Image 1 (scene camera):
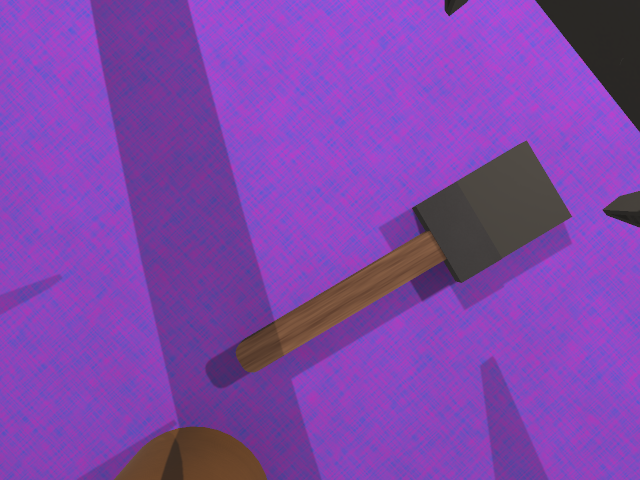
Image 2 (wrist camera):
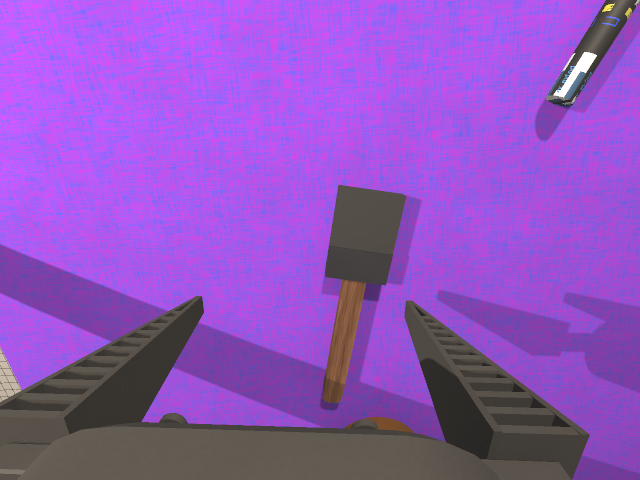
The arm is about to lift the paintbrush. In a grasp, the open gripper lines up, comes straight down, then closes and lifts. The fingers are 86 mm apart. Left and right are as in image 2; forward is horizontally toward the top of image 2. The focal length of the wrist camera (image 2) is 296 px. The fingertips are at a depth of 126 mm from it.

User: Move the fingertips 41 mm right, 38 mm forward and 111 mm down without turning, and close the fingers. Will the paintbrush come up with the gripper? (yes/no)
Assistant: no

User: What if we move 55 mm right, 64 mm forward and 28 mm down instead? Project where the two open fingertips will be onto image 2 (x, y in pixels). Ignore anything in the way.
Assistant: (332, 146) and (528, 148)

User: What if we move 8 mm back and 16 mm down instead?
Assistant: (218, 301) and (395, 305)

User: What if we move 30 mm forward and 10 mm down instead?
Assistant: (204, 230) and (405, 233)

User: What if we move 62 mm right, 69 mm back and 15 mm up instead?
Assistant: (346, 458) and (540, 465)
